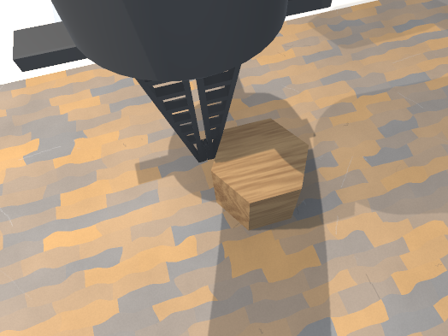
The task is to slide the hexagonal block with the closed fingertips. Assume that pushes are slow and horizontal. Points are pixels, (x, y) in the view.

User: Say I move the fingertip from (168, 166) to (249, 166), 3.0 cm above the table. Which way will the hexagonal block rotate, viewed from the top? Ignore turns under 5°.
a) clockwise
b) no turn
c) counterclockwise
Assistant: b
